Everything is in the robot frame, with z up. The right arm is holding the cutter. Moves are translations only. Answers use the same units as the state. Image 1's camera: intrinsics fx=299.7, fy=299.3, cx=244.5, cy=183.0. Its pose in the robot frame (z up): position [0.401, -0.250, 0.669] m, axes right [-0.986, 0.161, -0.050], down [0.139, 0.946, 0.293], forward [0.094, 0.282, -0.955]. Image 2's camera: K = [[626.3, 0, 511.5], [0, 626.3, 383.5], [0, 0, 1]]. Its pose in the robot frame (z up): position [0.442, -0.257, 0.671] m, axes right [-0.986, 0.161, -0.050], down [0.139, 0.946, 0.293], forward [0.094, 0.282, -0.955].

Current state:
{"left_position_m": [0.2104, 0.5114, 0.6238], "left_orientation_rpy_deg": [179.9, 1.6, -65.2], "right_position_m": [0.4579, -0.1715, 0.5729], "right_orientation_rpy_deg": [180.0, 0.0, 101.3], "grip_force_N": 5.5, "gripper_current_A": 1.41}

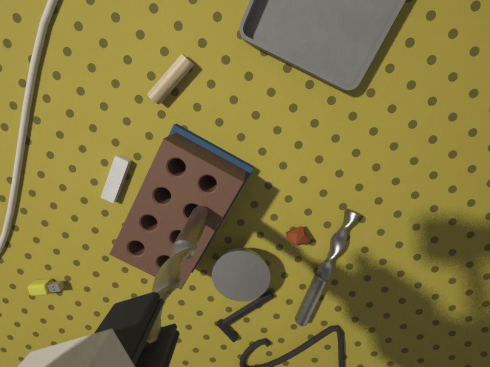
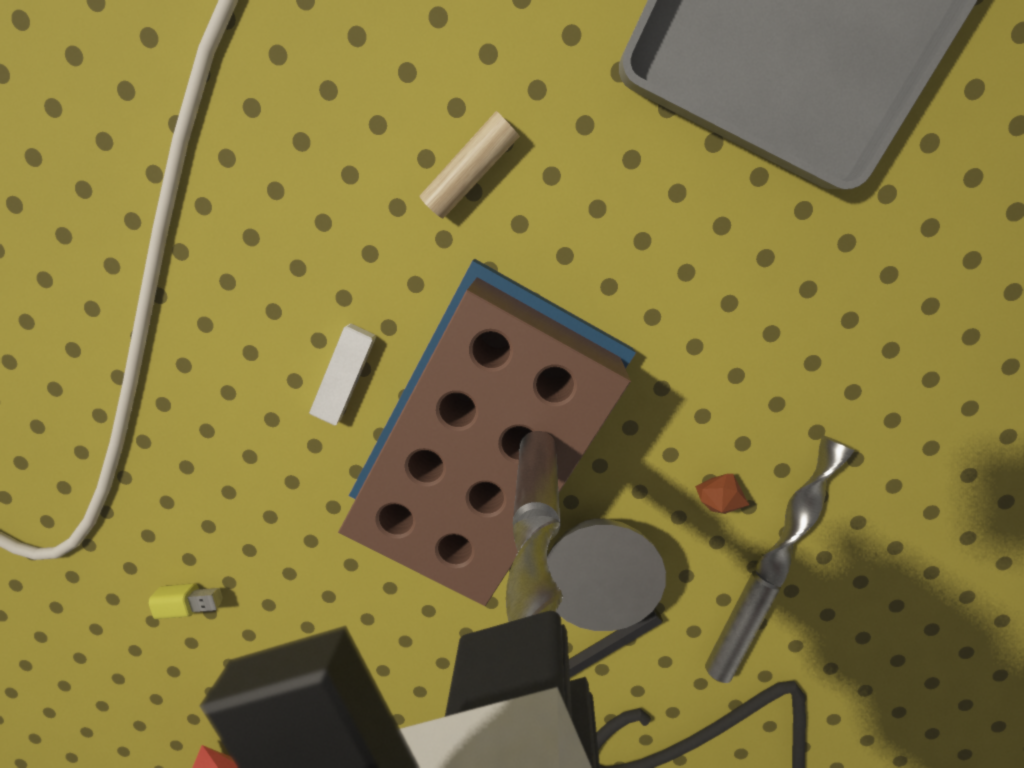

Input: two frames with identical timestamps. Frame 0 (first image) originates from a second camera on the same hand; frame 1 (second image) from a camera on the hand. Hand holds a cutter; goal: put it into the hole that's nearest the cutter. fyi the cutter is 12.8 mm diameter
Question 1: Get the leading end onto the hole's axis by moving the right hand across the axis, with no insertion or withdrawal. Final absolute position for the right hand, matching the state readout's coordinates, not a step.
[0.4645, -0.1728, 0.5729]
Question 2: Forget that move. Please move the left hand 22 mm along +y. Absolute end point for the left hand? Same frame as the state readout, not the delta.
[0.2104, 0.5334, 0.6238]
